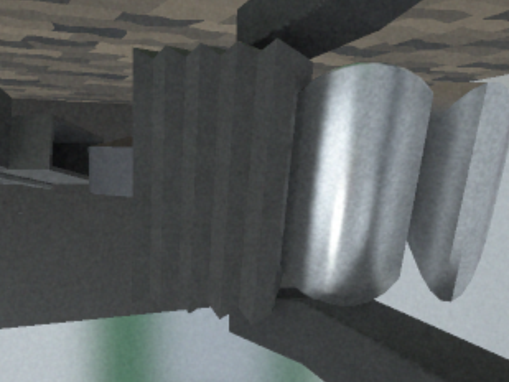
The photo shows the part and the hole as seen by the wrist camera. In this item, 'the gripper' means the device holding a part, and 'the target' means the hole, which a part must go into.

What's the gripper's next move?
Tilt the part's rear end 3° toward the top of the picture, pivoting on its tip. Twist it 17° clockwise, as seen from its rear end. Shift the part 2 mm toward the top of the picture and 5 mm to the far side. Then slide it straight in.

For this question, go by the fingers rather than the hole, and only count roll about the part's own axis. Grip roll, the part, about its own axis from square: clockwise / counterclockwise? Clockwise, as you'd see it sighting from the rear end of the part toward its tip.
Counterclockwise

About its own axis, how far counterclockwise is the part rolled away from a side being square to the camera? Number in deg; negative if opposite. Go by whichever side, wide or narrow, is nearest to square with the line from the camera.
9

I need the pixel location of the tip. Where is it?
(112, 161)

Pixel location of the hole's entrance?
(79, 152)

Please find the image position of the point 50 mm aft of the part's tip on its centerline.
(325, 171)

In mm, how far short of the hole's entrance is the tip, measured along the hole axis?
12 mm

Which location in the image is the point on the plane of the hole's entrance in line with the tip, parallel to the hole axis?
(71, 161)

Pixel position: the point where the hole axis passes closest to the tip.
(120, 152)
